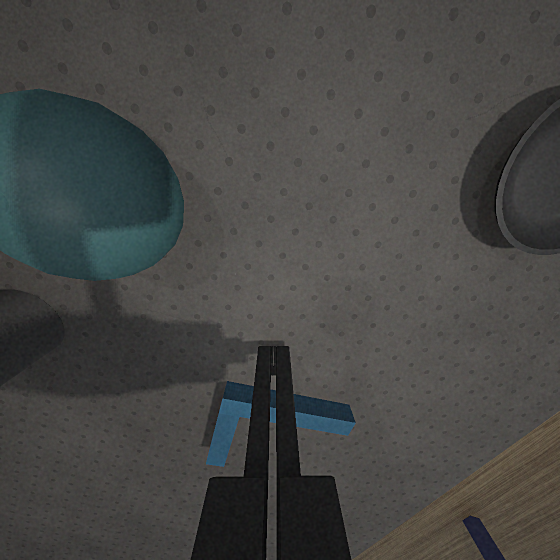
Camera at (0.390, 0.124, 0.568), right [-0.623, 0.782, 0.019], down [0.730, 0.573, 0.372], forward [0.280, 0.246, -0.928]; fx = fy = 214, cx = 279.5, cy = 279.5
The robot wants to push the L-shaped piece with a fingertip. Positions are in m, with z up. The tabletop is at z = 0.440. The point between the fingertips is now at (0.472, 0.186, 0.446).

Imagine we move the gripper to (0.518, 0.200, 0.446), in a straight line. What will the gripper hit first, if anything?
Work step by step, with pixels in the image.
Path of the gripper's tip: (273, 351) to (251, 397)
Height above the table: 0.006 m to 0.006 m
After 0.037 m, a finger hits the L-shaped piece at (244, 391).
Answer: The L-shaped piece
